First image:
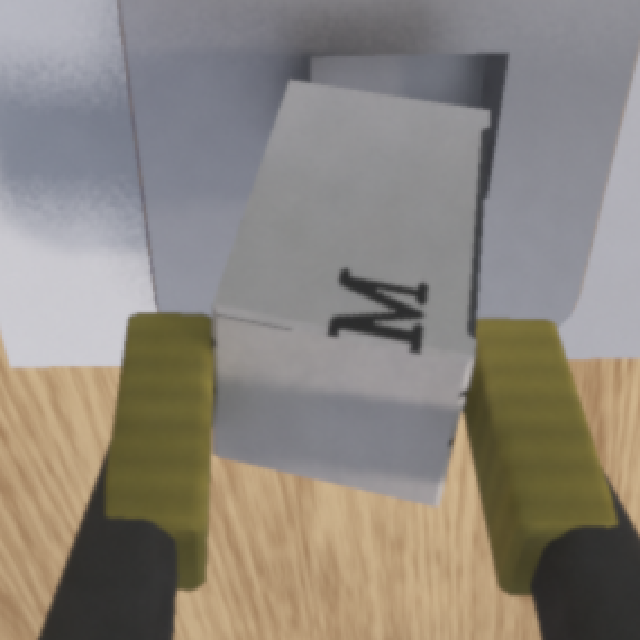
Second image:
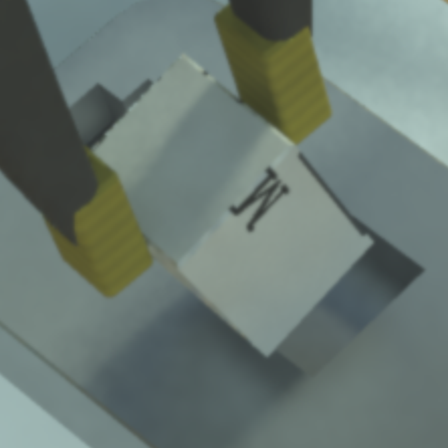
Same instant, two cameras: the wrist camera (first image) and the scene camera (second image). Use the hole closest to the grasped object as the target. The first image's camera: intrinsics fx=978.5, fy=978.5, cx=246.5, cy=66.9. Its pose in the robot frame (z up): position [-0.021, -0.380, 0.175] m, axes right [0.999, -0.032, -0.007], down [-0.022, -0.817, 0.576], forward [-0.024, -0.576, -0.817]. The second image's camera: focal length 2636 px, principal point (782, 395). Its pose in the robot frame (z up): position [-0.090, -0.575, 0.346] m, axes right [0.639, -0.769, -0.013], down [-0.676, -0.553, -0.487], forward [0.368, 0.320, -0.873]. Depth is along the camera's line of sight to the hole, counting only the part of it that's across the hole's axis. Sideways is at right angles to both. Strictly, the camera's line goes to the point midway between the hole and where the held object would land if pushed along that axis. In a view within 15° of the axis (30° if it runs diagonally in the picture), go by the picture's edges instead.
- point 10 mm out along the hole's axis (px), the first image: (418, 205)
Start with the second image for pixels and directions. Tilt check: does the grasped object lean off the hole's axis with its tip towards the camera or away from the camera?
away
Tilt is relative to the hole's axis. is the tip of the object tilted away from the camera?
yes
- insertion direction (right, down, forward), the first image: [0.01, -0.58, 0.82]
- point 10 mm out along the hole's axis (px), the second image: (295, 229)
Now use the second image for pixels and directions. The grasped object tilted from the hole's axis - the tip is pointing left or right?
right
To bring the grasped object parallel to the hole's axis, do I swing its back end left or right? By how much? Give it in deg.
right, 11°
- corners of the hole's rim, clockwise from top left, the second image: (197, 289), (311, 184), (425, 269), (312, 377)
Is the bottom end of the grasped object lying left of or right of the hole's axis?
left
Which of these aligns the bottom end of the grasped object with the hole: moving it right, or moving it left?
right
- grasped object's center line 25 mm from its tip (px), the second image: (181, 160)
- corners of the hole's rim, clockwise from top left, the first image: (311, 56), (509, 52), (487, 199), (310, 202)
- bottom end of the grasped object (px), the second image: (269, 256)
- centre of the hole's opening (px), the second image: (311, 279)
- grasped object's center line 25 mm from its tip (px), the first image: (331, 409)
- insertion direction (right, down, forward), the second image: [0.01, 0.49, 0.87]
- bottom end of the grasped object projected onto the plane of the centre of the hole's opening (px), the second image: (280, 290)
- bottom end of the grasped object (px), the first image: (379, 167)
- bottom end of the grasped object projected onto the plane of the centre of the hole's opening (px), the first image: (371, 118)
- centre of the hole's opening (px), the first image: (404, 131)
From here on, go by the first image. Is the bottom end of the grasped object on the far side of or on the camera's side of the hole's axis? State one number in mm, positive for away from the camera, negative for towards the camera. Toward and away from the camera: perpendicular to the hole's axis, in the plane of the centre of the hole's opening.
-2.2
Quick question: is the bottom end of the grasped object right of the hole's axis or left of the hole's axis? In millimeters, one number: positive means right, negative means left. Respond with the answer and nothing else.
-2.7
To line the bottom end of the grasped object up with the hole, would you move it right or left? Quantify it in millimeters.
right, 2.7 mm
